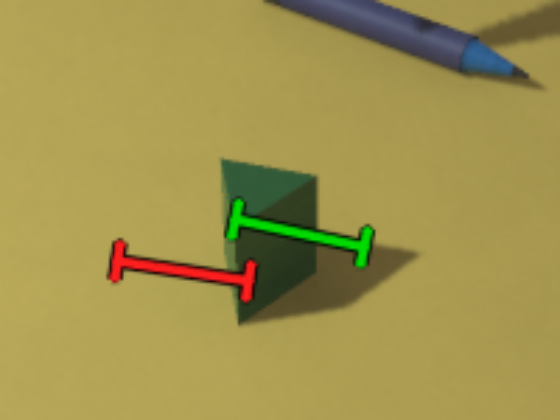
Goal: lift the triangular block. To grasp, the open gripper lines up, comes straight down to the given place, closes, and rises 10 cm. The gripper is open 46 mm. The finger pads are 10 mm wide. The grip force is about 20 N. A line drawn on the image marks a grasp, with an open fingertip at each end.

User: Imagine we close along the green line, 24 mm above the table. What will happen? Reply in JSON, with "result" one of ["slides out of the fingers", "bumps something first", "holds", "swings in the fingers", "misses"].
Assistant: {"result": "bumps something first"}
